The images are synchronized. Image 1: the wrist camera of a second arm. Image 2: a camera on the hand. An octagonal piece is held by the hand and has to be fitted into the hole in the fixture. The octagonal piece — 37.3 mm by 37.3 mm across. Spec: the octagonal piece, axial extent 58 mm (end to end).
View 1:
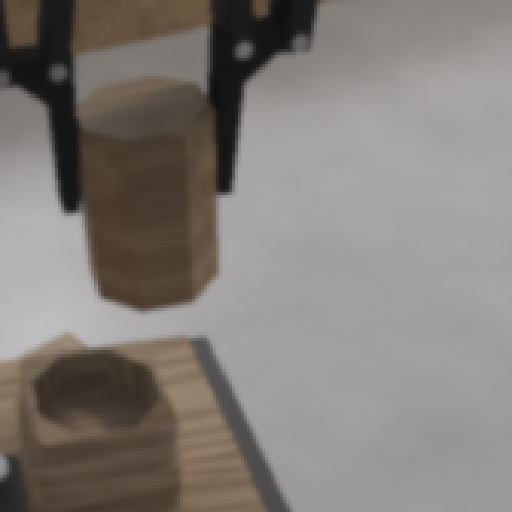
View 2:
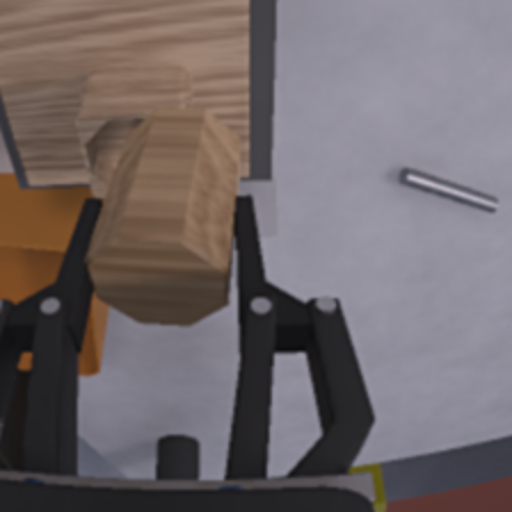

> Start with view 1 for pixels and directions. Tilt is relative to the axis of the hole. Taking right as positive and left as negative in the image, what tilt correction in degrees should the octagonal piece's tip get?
-5°
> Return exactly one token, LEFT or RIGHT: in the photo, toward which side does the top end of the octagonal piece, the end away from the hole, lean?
LEFT
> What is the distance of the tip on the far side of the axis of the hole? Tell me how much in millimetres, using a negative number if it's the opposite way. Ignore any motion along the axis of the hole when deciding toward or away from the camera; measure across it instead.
25.5
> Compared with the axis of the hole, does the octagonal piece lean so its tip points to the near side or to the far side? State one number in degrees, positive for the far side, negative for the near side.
1
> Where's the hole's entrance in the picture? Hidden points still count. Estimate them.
(95, 390)
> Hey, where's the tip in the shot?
(153, 275)
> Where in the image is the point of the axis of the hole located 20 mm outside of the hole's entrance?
(94, 339)
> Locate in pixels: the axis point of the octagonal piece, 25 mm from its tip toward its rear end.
(148, 206)
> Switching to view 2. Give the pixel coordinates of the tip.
(185, 152)
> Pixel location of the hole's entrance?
(134, 158)
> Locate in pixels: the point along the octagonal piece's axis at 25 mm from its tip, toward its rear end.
(174, 202)
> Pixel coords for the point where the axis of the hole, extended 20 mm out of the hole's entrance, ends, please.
(127, 191)
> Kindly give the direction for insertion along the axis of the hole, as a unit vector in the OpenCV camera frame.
[-0.04, -0.71, 0.71]
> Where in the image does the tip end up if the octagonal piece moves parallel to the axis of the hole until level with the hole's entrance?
(188, 112)
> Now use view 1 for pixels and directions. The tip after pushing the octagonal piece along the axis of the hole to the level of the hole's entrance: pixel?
(152, 338)
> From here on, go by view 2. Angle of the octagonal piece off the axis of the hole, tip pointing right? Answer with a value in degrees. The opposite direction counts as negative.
5
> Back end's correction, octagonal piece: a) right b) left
a
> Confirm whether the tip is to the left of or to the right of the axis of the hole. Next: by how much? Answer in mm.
Right, 18.2 mm
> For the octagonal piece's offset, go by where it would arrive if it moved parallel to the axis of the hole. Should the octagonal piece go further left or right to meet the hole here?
left
